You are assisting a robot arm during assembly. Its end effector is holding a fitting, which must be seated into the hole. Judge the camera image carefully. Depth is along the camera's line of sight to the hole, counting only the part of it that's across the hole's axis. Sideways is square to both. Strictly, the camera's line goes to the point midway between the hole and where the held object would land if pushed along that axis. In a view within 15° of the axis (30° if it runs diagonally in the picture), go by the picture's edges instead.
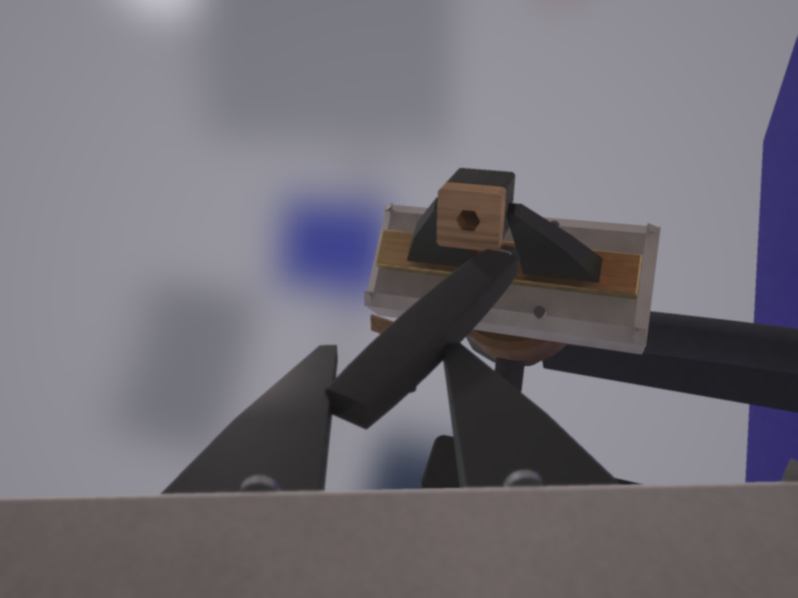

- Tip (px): [509, 254]
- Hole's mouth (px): [468, 220]
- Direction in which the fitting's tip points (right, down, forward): [0.53, -0.43, 0.73]
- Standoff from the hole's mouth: 1.1 mm
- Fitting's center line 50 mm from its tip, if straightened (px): [469, 342]
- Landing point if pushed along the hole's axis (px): [509, 253]
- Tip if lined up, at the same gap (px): [467, 222]
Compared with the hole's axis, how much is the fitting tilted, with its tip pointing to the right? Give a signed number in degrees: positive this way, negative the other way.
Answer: 11
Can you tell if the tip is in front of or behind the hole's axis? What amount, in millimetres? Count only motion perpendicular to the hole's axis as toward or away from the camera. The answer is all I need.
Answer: Behind, 2.7 mm
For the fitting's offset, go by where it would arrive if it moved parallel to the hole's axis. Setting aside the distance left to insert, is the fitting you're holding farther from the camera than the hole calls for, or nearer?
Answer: Farther
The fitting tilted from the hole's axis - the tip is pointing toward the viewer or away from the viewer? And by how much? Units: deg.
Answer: Toward, 8 deg
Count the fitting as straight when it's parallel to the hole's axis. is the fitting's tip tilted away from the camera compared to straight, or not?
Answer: no
